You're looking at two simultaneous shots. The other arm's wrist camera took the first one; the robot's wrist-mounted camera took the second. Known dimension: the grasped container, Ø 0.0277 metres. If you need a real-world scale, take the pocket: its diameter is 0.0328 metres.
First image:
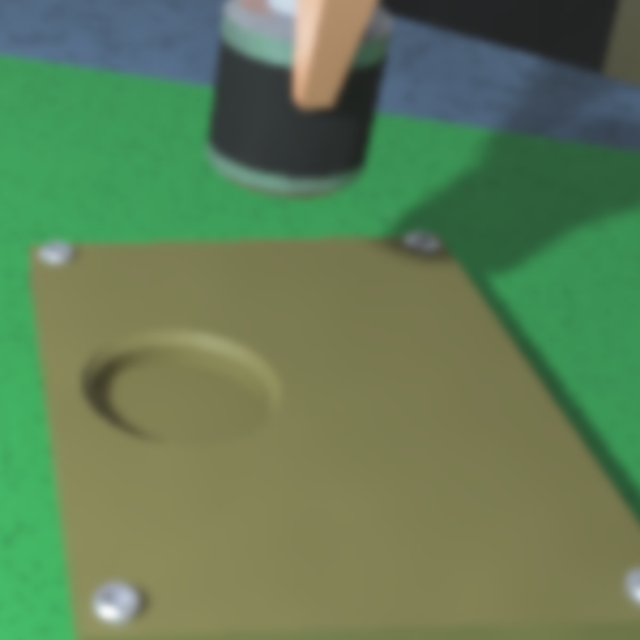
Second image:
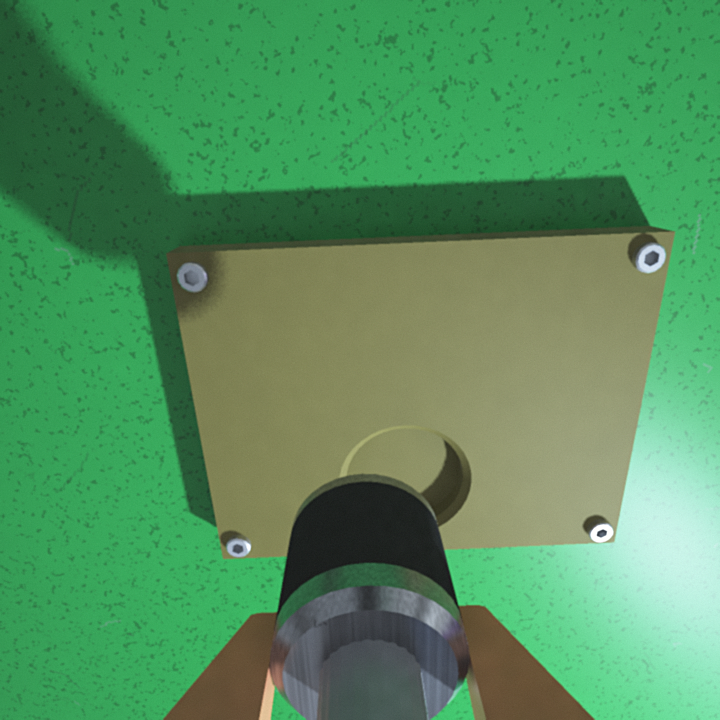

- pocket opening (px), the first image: (180, 384)
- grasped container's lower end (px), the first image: (282, 167)
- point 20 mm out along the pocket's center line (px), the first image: (187, 291)
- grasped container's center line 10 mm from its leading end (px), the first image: (291, 115)
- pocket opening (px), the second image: (405, 483)
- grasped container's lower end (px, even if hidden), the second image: (364, 530)
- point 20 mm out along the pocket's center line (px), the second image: (413, 534)
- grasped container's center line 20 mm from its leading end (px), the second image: (368, 615)
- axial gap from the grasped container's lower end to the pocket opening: 38.3 mm
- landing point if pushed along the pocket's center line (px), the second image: (361, 429)
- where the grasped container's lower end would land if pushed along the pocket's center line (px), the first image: (262, 347)
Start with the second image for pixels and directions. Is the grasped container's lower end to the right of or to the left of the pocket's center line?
left
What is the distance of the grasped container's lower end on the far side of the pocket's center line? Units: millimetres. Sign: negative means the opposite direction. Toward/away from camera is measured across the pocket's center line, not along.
-18.5
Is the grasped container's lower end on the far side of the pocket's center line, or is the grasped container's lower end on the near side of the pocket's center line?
near side
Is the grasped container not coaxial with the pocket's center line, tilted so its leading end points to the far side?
yes
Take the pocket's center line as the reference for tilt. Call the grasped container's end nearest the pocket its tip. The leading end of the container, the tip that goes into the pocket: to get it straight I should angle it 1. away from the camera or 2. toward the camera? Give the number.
2
